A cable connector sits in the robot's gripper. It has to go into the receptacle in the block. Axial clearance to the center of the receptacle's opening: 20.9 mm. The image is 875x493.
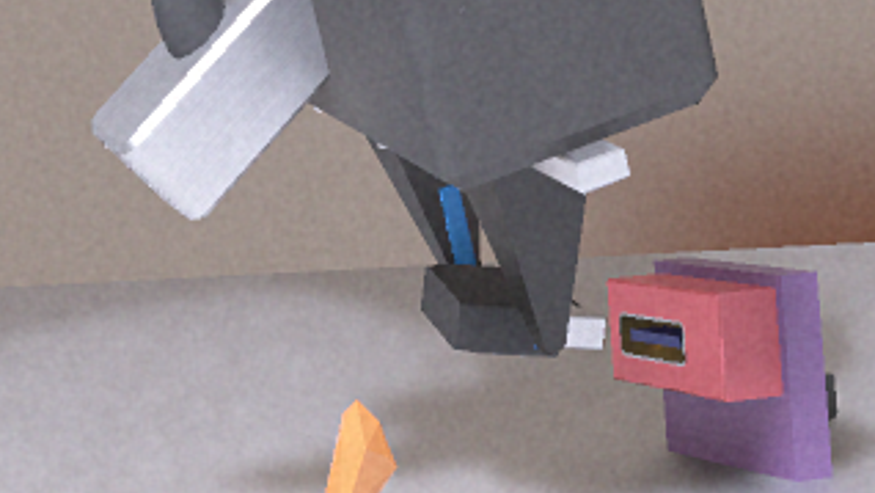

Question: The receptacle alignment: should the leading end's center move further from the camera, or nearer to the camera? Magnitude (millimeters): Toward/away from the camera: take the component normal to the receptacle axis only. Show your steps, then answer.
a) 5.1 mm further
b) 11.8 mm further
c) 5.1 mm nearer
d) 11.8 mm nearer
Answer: Leading end at [585, 314], receptacle at [651, 338]
Gap along the axis ≈ 20.9 mm
Pushed straight in, it lands at [673, 305]
Its miss has a component of 25.9 px nearer to the camera
Scale that way ≈ 2.19 px/mm
Offset = 25.9 / 2.19 = 11.8 mm
Final answer: b
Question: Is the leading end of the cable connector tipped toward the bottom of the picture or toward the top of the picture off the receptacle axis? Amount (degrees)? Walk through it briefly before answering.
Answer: Leading end at [585, 314]
30 mm back along its center line: [447, 306]
If it were straight, that would be at [455, 328]
The difference has a component of 22.0 px toward the top of the picture
At about 4.92 px/mm, that's 22.0 / 4.92 = 4.5 mm
Its rear end leans asin(4.5 / 30) = 9° that way, so its leading end points toward the bottom of the picture
Final answer: down, 9°
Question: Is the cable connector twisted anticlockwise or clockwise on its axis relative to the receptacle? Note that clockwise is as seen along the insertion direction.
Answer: clockwise
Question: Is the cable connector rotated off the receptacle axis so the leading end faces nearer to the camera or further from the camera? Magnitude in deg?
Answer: nearer, 8°
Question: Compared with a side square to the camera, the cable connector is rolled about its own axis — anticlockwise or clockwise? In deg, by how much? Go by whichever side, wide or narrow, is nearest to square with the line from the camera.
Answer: clockwise, 15°
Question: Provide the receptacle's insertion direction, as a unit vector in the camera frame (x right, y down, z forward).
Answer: [0.94, -0.03, 0.35]
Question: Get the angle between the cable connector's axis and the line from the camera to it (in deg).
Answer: 72°
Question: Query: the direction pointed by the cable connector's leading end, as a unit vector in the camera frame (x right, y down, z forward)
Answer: [0.98, 0.08, 0.19]
